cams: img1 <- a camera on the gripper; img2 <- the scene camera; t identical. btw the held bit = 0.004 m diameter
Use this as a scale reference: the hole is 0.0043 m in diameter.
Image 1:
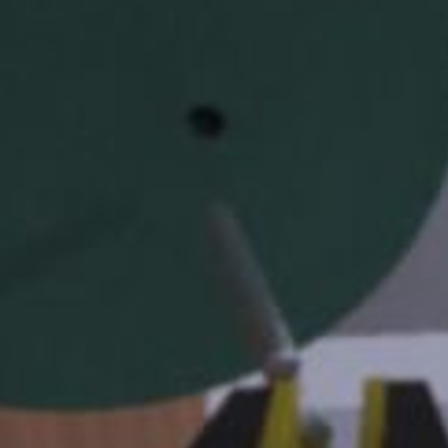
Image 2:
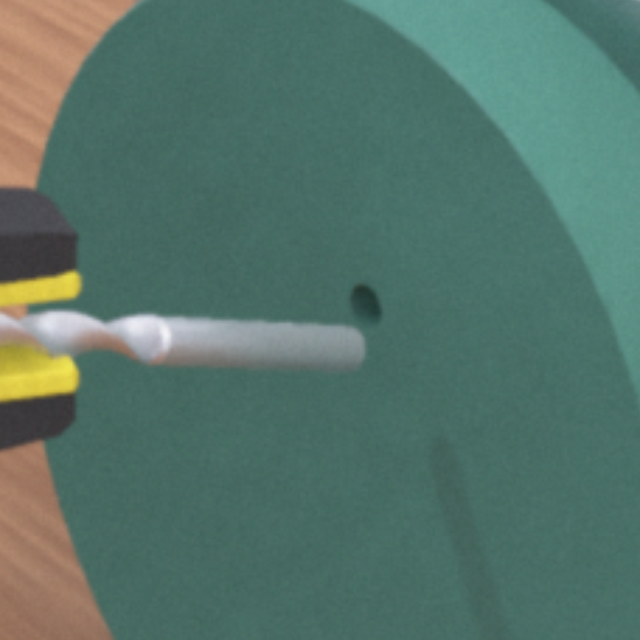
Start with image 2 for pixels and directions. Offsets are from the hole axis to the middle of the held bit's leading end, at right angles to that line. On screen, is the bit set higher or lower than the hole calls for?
lower
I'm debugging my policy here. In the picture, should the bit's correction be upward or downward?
Upward
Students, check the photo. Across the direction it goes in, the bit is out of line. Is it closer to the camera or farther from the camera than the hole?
Closer
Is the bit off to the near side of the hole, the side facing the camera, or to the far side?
near
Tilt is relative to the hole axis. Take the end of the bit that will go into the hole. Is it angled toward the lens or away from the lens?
Away from the lens
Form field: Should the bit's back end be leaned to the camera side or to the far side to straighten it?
The back end should be leaned 14.9° to the far side.
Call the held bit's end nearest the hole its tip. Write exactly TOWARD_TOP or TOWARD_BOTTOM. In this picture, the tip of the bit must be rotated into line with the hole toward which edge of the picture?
TOWARD_TOP
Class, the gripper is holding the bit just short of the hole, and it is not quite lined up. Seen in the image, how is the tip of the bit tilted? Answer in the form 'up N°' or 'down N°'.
down 13.4°
